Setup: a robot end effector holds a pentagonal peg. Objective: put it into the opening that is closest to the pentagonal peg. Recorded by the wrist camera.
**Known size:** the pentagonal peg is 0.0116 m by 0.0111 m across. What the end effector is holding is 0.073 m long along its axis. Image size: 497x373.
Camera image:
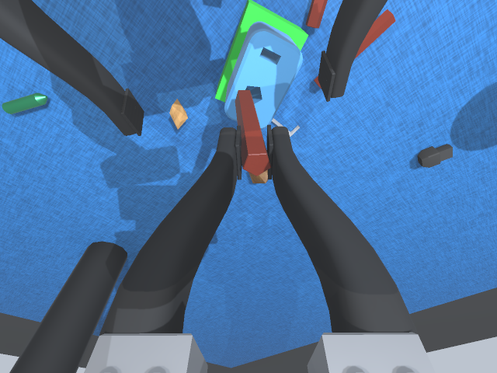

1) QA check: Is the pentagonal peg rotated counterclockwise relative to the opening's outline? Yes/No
Yes

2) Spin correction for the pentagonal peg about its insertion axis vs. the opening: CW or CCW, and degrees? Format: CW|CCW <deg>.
CW 6

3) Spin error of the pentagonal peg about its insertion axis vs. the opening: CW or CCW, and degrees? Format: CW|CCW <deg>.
CCW 6

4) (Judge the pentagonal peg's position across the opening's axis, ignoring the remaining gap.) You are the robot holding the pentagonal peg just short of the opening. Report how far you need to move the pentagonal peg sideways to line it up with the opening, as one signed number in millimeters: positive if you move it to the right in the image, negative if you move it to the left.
+5.6 mm

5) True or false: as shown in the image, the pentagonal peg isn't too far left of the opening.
False

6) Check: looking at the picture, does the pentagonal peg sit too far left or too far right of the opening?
Too far left

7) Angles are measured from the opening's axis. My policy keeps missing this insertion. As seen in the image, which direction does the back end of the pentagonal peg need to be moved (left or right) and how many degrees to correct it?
Left, 4 degrees

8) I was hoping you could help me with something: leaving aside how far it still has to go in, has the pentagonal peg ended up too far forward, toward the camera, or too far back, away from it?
forward

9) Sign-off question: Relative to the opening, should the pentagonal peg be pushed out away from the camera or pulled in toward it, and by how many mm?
Out away from the camera, 2.4 mm
